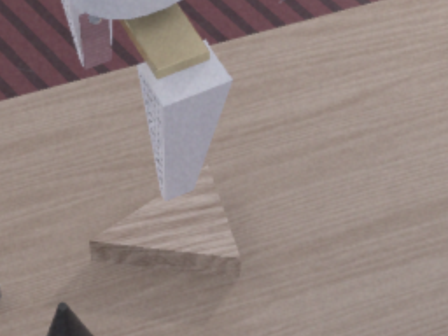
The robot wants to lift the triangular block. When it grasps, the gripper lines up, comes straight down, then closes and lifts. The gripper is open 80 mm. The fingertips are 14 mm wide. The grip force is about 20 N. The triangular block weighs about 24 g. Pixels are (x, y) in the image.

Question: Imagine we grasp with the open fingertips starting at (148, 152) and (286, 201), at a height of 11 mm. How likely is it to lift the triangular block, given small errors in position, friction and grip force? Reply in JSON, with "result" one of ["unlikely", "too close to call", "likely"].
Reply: {"result": "too close to call"}
